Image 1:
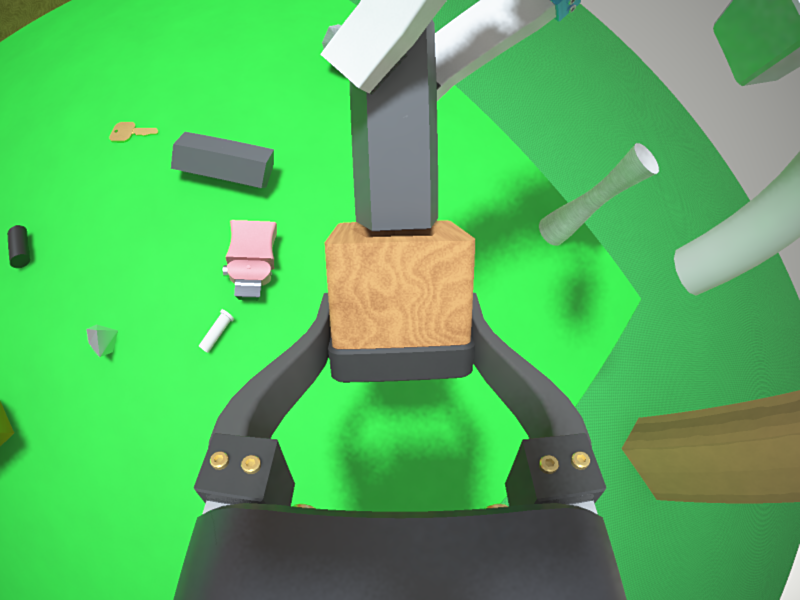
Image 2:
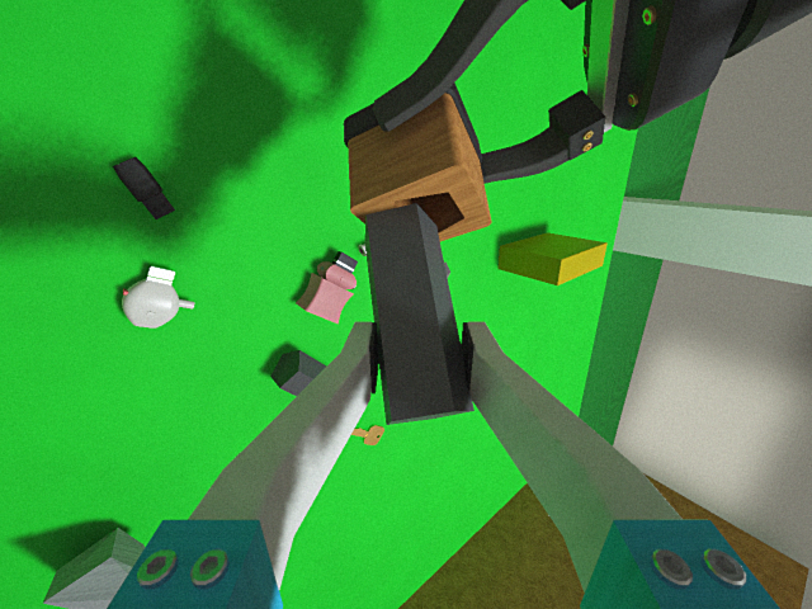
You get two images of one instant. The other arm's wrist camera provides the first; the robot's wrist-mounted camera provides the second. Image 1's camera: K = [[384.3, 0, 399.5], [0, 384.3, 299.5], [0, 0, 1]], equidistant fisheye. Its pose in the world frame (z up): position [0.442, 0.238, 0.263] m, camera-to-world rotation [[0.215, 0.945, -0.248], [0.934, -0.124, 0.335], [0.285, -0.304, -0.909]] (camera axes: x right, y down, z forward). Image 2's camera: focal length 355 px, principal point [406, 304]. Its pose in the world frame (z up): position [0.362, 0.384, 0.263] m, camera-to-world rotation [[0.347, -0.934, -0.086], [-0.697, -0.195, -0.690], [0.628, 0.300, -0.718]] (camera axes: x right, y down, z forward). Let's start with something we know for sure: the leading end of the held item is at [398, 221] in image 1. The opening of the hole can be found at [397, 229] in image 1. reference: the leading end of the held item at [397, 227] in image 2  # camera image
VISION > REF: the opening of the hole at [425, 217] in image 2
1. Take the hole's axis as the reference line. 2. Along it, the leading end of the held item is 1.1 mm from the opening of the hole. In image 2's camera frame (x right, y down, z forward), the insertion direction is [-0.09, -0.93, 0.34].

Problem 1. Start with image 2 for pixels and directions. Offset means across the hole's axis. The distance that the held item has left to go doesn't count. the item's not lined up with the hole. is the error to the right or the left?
to the left
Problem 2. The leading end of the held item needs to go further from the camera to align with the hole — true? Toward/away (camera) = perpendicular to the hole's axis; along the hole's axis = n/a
no
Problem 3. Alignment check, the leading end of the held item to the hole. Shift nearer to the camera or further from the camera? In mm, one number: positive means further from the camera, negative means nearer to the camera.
-3.7
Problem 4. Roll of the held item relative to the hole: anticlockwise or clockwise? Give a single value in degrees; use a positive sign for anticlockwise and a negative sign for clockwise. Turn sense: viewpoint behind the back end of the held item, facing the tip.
1
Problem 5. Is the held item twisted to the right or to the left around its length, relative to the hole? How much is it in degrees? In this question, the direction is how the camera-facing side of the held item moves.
1° left
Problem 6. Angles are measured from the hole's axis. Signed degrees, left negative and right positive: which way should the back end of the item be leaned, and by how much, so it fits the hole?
-3°
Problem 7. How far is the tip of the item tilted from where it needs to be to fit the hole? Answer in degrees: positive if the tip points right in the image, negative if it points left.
-3°
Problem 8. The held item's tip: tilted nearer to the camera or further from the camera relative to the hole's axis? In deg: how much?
0°
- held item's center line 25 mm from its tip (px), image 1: [396, 155]
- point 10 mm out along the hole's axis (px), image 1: [396, 200]
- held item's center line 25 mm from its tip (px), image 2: [406, 280]
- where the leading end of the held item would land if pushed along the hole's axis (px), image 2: [397, 225]
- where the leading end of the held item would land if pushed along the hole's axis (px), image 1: [398, 224]
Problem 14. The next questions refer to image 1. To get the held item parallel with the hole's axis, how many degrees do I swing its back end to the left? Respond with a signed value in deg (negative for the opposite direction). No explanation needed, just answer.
-1
